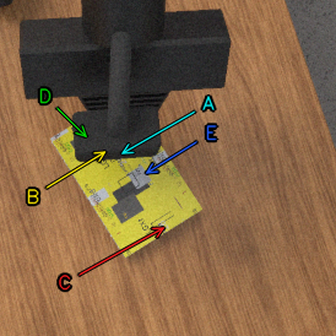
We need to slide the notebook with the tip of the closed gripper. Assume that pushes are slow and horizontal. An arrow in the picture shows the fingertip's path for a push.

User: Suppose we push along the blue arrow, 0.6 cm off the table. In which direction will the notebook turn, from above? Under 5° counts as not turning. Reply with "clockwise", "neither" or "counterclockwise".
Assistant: clockwise
